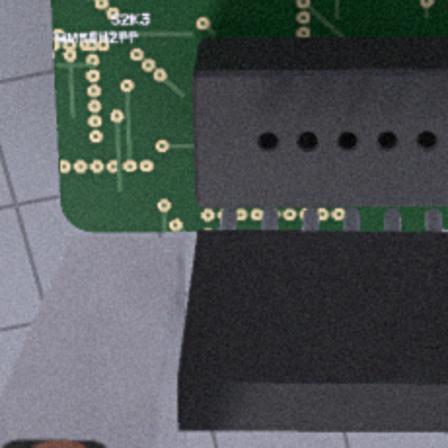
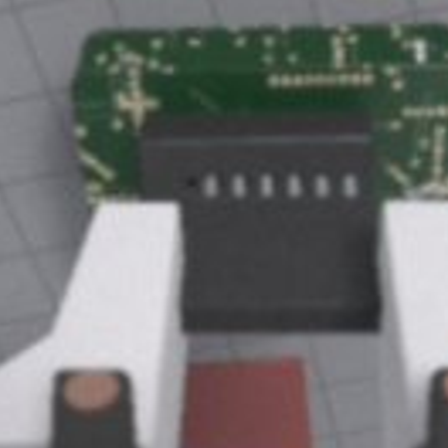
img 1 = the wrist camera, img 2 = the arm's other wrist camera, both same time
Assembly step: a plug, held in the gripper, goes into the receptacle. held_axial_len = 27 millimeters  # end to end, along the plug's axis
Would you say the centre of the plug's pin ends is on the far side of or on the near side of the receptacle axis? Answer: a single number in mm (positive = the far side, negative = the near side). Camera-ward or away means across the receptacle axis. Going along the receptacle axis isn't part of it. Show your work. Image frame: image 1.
Image 1: leading end at (331, 215), receptacle at (367, 140)
Image 2: leading end at (280, 181), receptacle at (256, 183)
Let g be the gap along the axis, d the offset away from image 1's camera, and s the offset to the right in image 1
s ≈ -3.2 mm
In image 1 it looks 6.1 mm out along the axis: 0.46 g + 0.89 d + 0.02 s = 6.1
In image 2 it looks -0.3 mm out along the axis: 0.56 g - 0.83 d + 0.05 s = -0.3
Solving: g = 5.7 mm, d = 4.0 mm
Answer: 4.0
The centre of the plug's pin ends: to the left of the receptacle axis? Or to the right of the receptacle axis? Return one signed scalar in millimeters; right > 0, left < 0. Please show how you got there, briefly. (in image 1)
Leading end at (331, 215), receptacle at (367, 140)
Gap along the axis ≈ 5.7 mm
Pushed straight in, it lands at (331, 182)
Its miss has a component of 36.6 px left
Scale that way ≈ 11.3 px/mm
Offset = 36.6 / 11.3 = 3.2 mm
Answer: -3.2
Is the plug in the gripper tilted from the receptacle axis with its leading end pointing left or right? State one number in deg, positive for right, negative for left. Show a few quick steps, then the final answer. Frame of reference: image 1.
Leading end at (331, 215)
20 mm back along its center line: (330, 350)
If it were straight, that would be at (330, 350)
The difference has a component of 0.0 px left
At about 13.21 px/mm, that's 0.0 / 13.21 = 0.0 mm
Its rear end leans asin(0.0 / 20) = 0° that way
Answer: 0
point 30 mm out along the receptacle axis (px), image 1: (373, 336)
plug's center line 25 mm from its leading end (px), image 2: (280, 308)
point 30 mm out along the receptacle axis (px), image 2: (252, 332)
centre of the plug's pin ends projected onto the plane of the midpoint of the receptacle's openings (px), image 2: (279, 156)
